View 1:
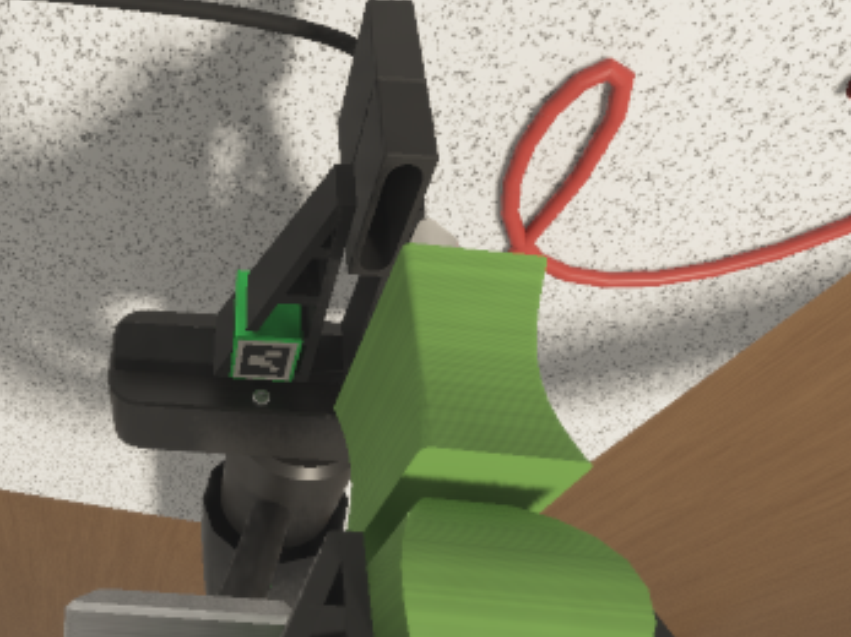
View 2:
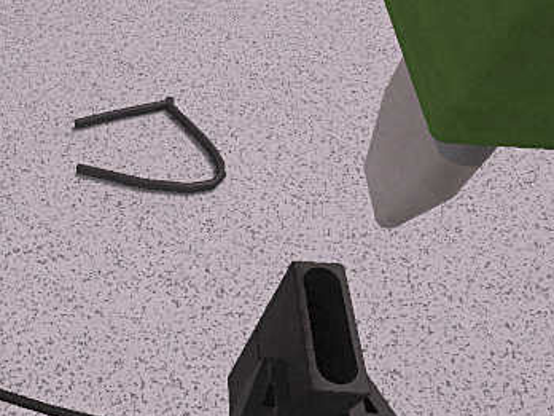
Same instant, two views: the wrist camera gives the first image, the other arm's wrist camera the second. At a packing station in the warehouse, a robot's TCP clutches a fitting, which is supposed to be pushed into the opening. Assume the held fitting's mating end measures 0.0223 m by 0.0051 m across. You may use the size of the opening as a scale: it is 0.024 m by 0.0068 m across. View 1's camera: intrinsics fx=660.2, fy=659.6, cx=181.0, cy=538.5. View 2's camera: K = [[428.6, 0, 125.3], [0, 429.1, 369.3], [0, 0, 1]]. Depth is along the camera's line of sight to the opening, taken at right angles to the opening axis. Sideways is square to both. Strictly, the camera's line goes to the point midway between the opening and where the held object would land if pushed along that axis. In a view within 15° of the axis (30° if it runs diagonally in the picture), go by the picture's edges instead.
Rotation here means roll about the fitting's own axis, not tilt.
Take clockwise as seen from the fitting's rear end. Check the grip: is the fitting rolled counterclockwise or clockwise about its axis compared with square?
Clockwise
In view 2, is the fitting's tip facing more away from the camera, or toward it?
Away
